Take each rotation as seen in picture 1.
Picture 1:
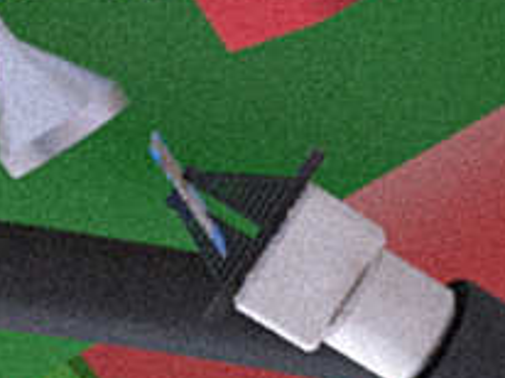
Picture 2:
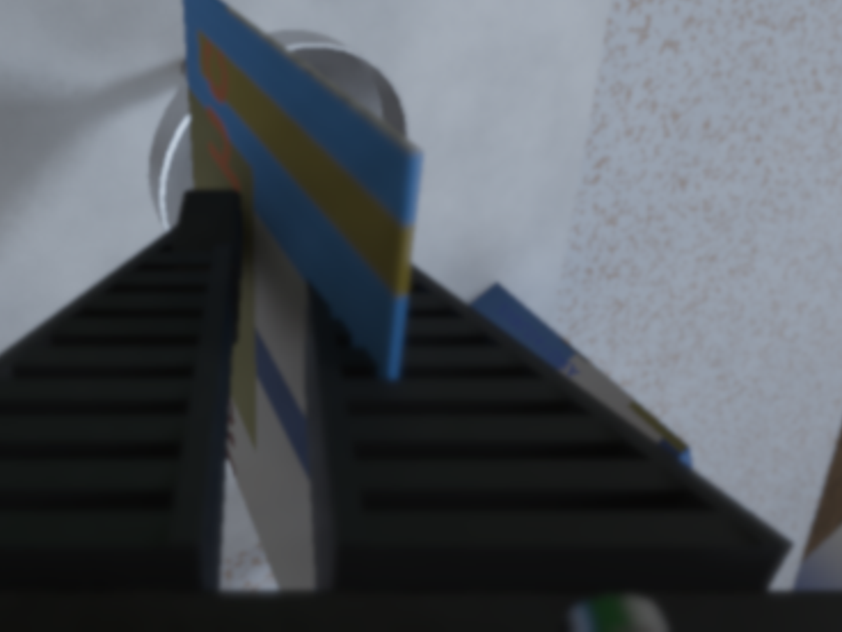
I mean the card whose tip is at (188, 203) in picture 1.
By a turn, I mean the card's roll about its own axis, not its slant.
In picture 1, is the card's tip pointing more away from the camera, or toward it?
Toward
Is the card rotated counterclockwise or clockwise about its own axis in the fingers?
Clockwise
